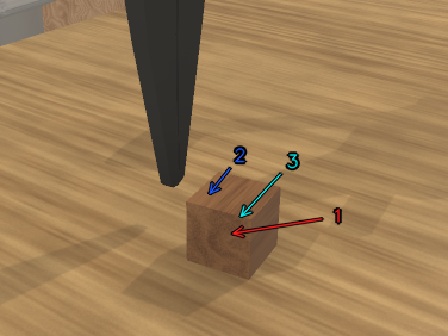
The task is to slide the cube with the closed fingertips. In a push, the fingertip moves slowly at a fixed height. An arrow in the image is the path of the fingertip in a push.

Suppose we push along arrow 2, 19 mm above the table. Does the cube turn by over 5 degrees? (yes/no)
yes
